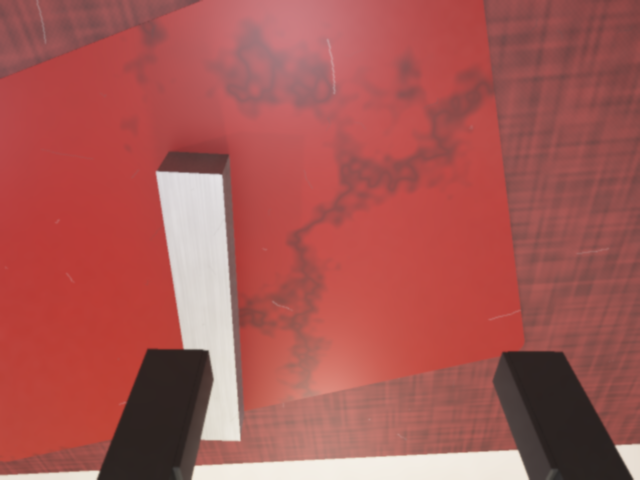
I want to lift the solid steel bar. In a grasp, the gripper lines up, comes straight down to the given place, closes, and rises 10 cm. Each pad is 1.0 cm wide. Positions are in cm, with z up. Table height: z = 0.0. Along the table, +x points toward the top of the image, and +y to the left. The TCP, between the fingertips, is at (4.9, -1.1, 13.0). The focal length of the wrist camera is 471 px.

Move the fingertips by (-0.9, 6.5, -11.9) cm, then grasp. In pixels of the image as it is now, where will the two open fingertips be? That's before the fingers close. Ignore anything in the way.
(114, 161) and (257, 163)

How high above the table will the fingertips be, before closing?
1.1 cm

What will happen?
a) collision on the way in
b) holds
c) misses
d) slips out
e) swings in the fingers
e

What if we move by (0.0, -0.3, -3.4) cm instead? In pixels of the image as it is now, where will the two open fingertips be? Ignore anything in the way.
(244, 267) and (468, 269)

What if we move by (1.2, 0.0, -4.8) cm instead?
(237, 204) and (453, 206)
